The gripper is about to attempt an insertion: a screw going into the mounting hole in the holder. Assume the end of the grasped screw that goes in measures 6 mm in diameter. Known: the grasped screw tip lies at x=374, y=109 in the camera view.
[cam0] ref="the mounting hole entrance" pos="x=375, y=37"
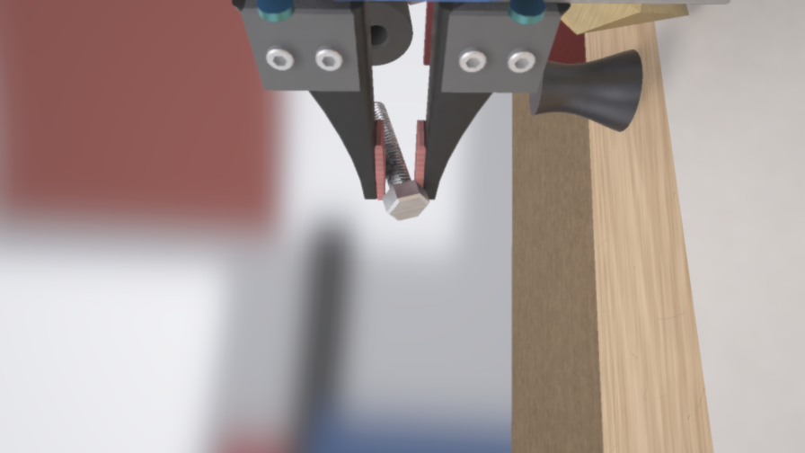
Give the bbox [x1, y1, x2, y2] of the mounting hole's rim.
[363, 27, 387, 47]
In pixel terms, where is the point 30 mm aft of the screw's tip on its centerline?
x=404, y=196
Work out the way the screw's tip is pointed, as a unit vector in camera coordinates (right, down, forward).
[-0.27, -0.82, 0.51]
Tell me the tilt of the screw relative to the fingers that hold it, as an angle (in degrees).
88.0 degrees
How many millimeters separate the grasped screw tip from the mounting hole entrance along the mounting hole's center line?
22.2 mm
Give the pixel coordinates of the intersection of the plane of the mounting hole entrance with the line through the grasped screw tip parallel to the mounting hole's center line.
x=368, y=53
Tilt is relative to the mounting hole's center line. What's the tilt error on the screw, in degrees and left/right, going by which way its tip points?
9.1° left
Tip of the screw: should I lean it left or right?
Right.
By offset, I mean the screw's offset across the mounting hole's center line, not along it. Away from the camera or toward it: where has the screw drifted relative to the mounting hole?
Away from it
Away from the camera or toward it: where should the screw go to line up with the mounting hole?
Toward it
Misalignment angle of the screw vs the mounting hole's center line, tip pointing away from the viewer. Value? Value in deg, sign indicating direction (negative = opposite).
+0.6
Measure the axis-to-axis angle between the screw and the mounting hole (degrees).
9.1 degrees
